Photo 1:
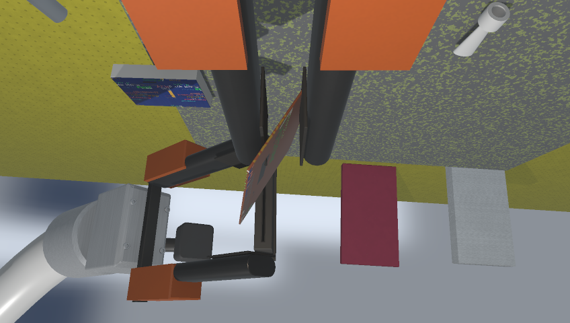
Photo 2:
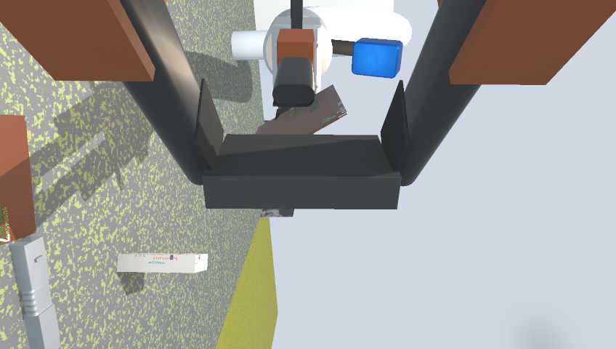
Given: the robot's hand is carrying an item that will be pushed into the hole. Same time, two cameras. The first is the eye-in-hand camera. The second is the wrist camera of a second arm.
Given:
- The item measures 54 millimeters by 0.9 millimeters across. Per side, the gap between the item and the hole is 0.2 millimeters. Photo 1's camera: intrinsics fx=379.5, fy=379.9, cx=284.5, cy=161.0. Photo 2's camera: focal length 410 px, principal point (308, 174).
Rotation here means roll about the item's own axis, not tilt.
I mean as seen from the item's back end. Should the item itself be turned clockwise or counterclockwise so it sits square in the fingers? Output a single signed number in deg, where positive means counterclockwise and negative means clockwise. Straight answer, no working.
30
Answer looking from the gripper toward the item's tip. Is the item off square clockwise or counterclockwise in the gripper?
clockwise
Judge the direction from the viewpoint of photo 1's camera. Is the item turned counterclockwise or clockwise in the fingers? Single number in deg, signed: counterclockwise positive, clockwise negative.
-30
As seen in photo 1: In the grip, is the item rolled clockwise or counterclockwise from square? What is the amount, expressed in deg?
30° clockwise
